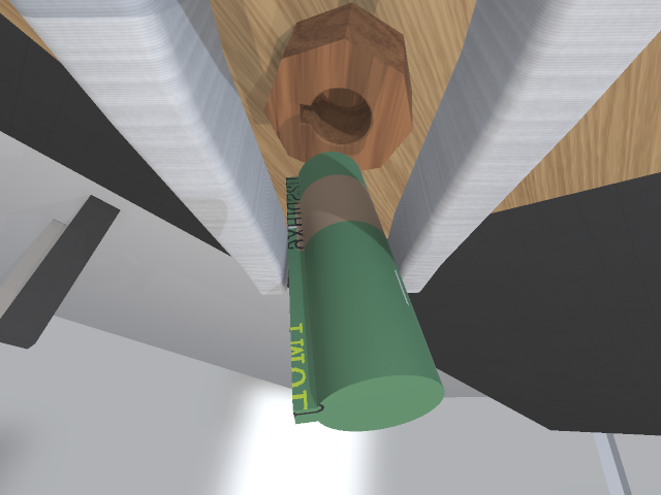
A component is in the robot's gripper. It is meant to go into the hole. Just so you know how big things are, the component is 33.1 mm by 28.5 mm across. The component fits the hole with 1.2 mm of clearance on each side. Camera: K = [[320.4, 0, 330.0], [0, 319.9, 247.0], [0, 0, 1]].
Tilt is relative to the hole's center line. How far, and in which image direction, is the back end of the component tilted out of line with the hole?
12° to the right
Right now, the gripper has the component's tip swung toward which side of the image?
Left
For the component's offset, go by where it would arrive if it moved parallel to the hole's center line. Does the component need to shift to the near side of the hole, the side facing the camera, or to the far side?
near
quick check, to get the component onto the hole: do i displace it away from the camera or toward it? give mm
toward the camera, 4.7 mm
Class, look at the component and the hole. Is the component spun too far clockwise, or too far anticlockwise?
anticlockwise
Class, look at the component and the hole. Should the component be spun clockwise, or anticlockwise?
clockwise
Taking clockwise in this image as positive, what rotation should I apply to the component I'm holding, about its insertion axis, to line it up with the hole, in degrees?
+4°
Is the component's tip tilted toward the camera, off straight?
No.
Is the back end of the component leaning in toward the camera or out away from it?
toward
